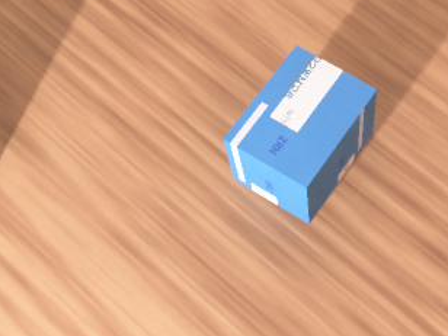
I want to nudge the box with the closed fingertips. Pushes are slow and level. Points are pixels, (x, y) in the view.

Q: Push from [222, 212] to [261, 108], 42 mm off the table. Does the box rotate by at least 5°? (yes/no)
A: yes
